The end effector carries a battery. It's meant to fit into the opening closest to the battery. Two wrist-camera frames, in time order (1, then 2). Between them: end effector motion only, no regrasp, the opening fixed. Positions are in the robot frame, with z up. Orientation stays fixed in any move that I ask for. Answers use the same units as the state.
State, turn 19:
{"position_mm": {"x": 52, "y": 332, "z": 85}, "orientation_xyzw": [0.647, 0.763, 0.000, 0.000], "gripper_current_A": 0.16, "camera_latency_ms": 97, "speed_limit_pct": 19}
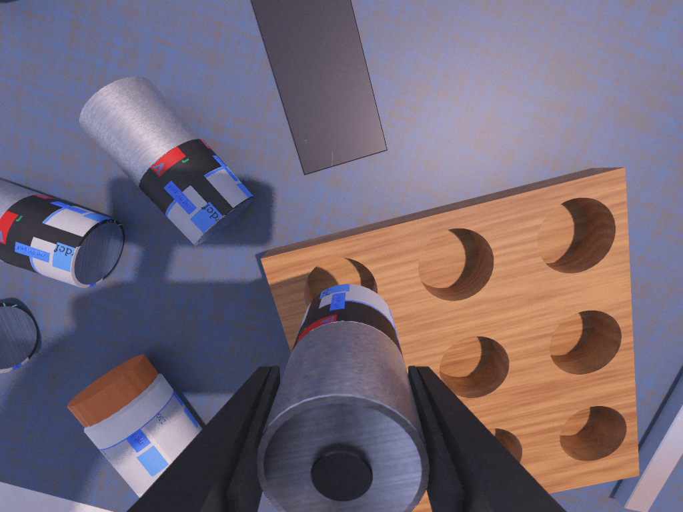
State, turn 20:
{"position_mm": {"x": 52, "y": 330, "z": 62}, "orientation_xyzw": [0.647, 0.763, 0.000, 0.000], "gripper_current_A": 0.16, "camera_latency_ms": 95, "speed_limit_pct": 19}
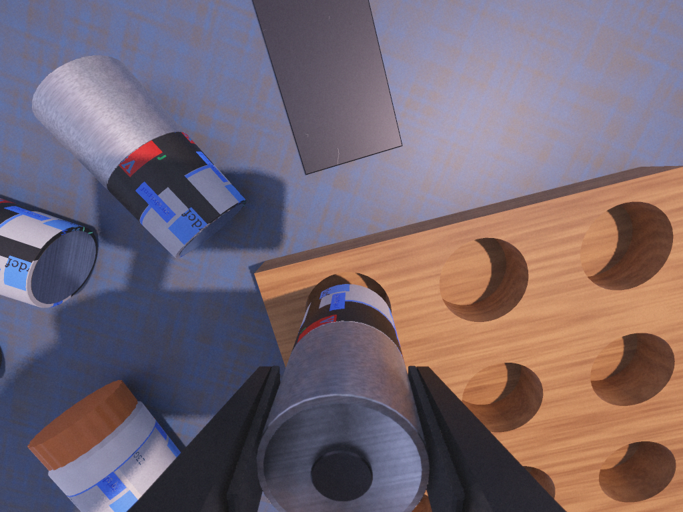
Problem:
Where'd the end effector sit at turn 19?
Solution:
{"x": 52, "y": 332, "z": 85}
